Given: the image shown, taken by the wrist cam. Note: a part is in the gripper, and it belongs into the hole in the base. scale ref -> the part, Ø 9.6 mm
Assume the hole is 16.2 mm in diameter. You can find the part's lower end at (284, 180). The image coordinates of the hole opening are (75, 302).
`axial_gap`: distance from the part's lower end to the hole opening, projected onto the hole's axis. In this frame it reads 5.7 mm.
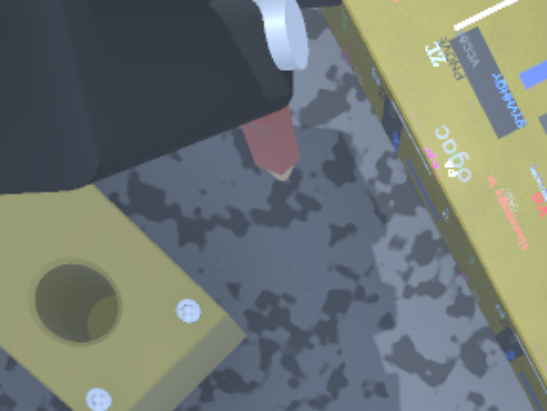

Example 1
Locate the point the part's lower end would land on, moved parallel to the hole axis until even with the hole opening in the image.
(285, 188)
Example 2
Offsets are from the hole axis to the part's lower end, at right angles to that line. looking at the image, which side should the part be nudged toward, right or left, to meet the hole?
left
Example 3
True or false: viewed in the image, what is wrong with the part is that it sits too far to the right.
True
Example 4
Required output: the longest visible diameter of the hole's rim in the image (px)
86
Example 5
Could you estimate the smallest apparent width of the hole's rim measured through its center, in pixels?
76
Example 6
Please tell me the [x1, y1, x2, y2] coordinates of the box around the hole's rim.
[33, 263, 116, 341]
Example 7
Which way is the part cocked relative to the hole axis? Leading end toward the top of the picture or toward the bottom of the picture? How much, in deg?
0°
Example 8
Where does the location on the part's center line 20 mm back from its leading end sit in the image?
(275, 151)
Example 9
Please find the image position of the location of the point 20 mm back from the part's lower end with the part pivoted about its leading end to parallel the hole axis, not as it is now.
(278, 151)
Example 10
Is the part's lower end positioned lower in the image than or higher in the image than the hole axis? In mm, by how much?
25.8 mm higher
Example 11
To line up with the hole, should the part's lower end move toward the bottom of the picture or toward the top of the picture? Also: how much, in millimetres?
25.8 mm down
